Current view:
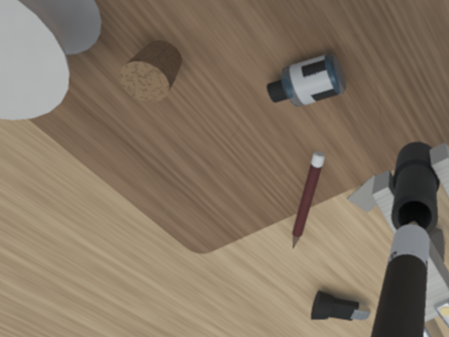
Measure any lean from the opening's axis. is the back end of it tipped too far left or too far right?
left

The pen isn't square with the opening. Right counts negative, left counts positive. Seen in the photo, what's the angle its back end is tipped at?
2°

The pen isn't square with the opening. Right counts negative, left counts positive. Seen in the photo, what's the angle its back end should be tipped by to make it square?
-2°

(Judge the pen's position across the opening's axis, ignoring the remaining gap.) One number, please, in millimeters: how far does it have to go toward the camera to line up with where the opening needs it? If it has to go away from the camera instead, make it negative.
+1 mm

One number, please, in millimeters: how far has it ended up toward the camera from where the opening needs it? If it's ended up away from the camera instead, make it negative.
-1 mm
